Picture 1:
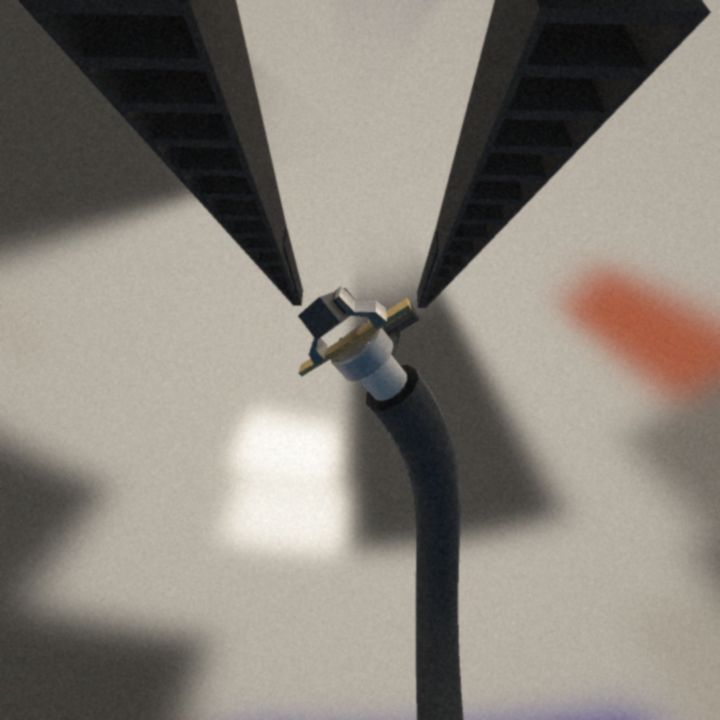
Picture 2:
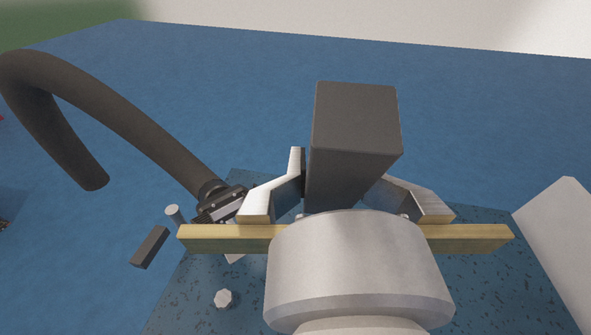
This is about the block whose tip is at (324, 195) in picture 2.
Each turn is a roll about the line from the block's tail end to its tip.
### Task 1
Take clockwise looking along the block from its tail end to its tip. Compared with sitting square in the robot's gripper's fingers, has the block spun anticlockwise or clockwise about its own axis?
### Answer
Clockwise
